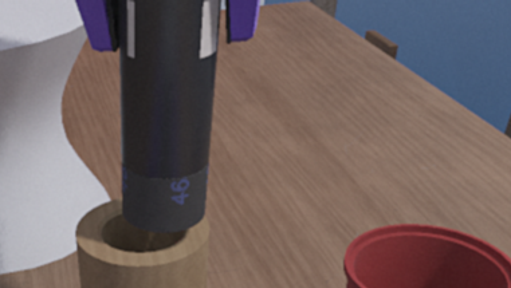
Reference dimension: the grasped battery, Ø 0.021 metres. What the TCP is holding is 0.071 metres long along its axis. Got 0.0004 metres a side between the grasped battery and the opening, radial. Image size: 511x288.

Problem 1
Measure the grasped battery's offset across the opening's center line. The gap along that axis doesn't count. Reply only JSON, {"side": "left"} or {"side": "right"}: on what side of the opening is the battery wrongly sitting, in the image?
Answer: {"side": "right"}
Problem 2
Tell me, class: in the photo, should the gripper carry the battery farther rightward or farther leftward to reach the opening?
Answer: It should carry it farther leftward.
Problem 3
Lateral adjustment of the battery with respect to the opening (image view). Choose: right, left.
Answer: Left
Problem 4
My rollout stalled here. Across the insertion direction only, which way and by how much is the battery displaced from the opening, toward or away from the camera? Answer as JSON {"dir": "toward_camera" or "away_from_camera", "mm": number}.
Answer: {"dir": "toward_camera", "mm": 3.3}
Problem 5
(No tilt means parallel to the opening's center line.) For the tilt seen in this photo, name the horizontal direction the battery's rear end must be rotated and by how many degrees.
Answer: Left, 2°
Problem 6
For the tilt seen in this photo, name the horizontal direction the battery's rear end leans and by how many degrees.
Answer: Right, 2°
